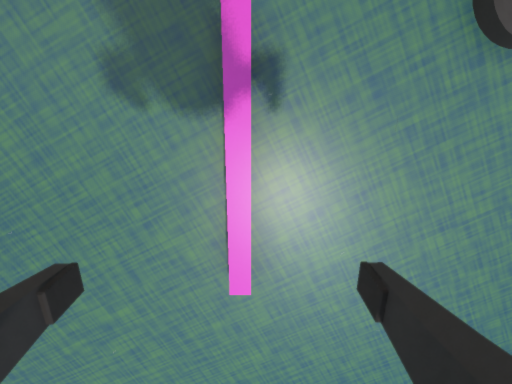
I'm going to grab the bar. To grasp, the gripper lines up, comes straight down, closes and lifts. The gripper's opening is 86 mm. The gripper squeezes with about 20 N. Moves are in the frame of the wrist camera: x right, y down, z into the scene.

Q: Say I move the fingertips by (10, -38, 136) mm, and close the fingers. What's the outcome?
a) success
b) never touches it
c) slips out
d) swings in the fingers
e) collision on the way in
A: a

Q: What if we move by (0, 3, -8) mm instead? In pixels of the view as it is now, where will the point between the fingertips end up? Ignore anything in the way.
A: (217, 295)

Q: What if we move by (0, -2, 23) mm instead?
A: (228, 252)
